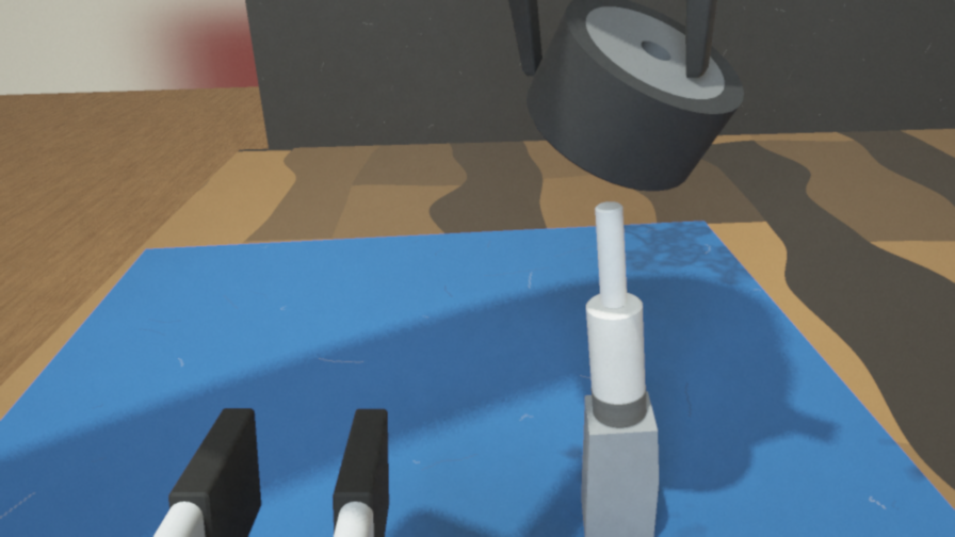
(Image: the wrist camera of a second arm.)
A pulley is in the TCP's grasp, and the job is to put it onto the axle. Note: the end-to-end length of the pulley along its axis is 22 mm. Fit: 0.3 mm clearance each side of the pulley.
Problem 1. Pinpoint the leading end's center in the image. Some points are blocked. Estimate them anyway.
[608, 130]
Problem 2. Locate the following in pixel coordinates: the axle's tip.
[608, 206]
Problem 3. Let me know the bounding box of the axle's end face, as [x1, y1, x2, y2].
[597, 201, 620, 210]
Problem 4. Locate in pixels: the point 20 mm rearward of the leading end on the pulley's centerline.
[651, 58]
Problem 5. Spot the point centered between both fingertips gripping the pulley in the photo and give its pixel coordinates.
[609, 75]
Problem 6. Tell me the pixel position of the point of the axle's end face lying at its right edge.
[620, 205]
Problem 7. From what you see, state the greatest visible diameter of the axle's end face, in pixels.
24 px
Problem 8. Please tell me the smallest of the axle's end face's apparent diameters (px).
9 px
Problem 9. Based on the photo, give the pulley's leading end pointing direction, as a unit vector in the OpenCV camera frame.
[-0.34, 0.66, 0.67]
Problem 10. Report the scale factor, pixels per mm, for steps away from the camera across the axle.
1.5
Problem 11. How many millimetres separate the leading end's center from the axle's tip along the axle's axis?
17.3 mm
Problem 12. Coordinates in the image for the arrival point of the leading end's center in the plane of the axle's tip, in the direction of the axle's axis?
[612, 200]
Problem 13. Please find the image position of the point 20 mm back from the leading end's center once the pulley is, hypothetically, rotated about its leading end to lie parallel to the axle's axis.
[604, 42]
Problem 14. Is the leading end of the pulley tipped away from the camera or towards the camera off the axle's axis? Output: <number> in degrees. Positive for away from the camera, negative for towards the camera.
+17
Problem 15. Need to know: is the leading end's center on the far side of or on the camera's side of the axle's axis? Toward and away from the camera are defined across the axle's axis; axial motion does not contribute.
Far side
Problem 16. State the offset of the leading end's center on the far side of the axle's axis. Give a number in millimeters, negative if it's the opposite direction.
+3.7
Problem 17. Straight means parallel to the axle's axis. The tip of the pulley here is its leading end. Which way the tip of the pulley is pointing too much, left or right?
It points too much to the left.
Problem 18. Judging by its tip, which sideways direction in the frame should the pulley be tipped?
Right
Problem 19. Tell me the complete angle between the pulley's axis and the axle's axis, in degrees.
34°
